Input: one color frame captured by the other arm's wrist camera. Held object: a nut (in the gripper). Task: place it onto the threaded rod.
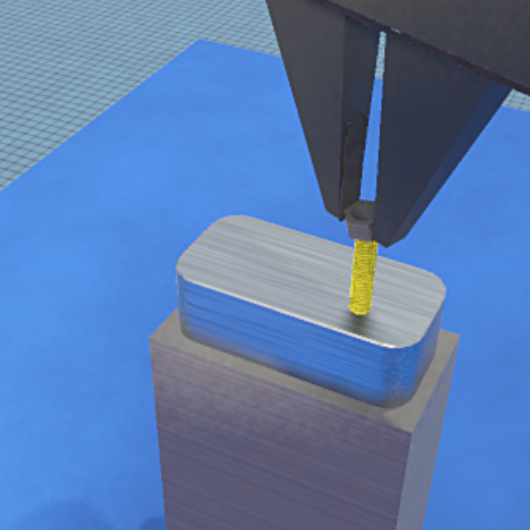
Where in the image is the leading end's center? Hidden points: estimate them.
(367, 229)
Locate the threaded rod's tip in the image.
(367, 237)
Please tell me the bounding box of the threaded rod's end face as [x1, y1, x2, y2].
[355, 230, 378, 244]
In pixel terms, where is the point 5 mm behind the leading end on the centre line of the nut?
(365, 212)
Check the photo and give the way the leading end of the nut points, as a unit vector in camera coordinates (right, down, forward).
[0.12, 0.77, 0.62]
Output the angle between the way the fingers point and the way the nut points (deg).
10.2°
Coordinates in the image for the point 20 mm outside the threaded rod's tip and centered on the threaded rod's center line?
(374, 167)
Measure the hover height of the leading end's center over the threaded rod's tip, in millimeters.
2.6 mm
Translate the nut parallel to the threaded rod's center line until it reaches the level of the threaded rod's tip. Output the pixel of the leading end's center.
(366, 237)
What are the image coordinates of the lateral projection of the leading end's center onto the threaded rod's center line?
(367, 228)
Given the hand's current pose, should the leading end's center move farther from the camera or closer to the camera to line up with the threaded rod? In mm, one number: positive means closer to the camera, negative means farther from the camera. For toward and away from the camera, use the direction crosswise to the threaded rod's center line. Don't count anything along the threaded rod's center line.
-0.2
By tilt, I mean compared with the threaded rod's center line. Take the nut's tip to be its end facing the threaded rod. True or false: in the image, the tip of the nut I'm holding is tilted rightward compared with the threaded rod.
True
